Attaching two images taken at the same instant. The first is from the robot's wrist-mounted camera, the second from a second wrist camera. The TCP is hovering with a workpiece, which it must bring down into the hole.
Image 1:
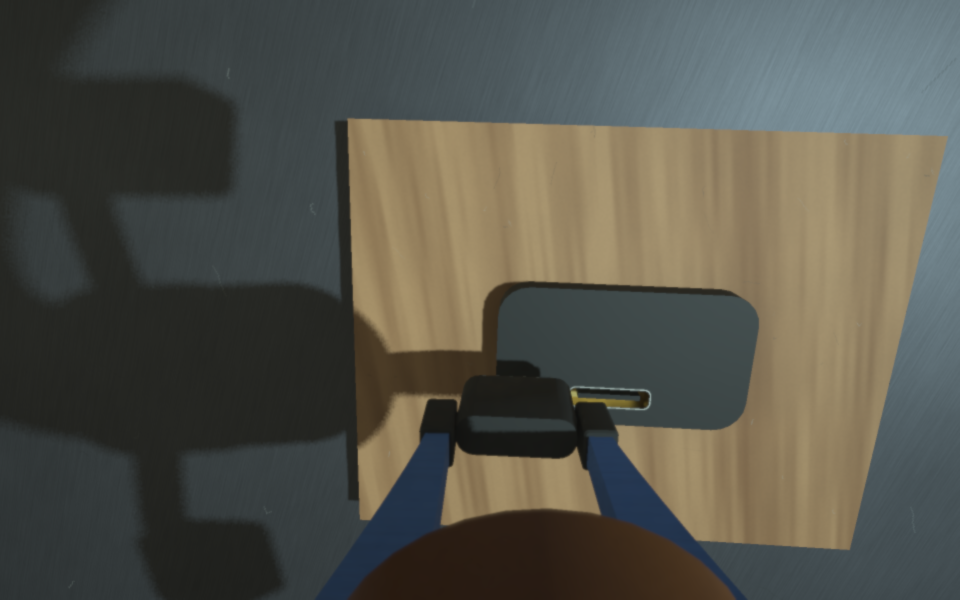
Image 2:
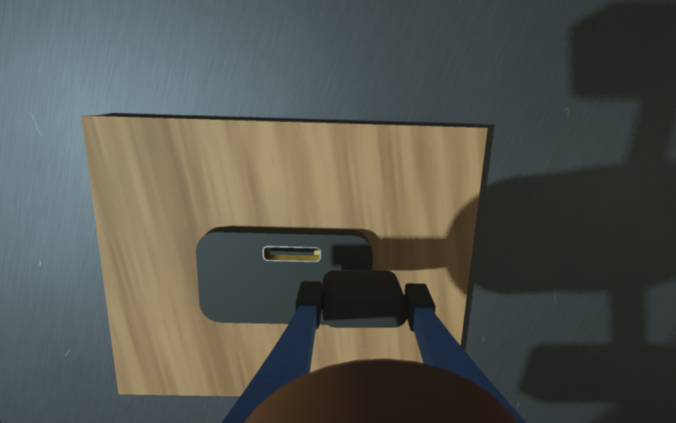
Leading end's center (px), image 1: [516, 384]
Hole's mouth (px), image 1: [609, 398]
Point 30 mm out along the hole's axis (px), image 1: [628, 449]
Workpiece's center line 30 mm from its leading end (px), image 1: [516, 435]
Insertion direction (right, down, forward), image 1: [0.06, -0.26, 0.96]
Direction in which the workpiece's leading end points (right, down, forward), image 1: [0.07, -0.26, 0.96]
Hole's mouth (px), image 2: [291, 254]
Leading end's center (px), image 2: [358, 275]
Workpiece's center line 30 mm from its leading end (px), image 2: [365, 312]
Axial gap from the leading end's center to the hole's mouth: 7.1 mm
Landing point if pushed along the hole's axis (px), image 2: [357, 268]
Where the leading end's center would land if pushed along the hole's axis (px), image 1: [516, 374]

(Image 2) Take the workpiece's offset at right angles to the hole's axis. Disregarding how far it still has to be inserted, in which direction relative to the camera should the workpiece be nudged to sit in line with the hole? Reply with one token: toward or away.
toward

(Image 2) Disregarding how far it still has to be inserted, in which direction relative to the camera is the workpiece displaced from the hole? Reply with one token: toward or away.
away
